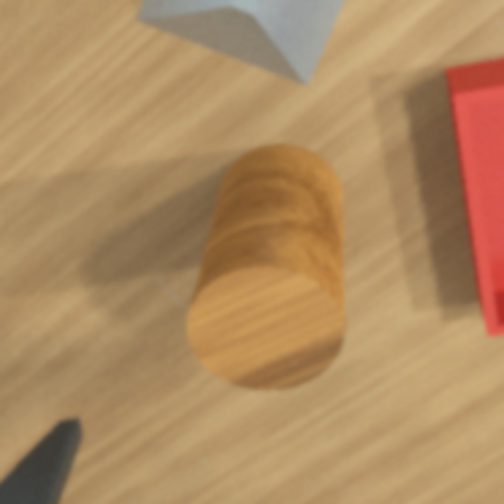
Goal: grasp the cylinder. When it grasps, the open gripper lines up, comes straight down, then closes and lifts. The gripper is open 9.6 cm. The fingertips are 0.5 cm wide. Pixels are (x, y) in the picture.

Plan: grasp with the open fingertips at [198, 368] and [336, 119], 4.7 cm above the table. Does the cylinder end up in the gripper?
Yes.
